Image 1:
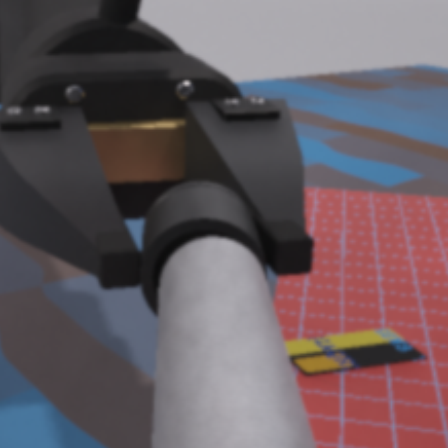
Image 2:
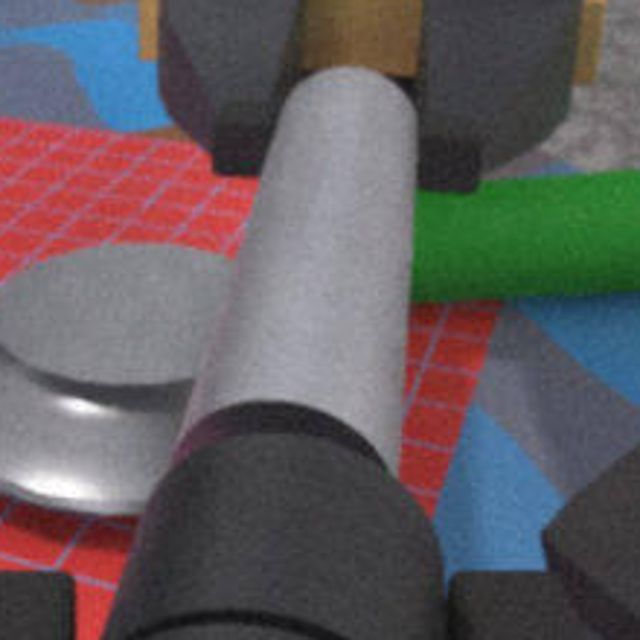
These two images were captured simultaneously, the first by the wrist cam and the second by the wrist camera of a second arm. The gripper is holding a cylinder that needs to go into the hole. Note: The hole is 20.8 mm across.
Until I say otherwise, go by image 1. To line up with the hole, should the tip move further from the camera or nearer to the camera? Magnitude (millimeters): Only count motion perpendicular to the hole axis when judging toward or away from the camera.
further, 1.1 mm

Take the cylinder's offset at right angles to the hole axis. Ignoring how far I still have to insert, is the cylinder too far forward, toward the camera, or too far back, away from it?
It's too far forward.

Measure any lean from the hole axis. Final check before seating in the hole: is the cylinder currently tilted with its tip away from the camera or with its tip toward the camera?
It is tilted with its tip 4° away from the camera.

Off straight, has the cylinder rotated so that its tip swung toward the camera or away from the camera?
Away from the camera
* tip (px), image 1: [212, 288]
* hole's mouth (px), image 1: [203, 278]
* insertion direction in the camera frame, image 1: [0.03, -0.33, 0.94]
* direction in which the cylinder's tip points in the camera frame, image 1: [0.05, -0.26, 0.96]
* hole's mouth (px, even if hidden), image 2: [286, 565]
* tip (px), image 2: [280, 494]
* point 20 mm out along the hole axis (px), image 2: [306, 436]
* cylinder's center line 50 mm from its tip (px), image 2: [328, 236]
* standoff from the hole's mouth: 8.0 mm
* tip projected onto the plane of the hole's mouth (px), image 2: [270, 550]
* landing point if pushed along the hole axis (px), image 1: [210, 272]

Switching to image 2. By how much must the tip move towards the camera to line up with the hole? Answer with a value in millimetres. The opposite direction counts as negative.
-1.2

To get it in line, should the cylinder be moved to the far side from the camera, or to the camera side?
To the far side from the camera, 1.2 mm.
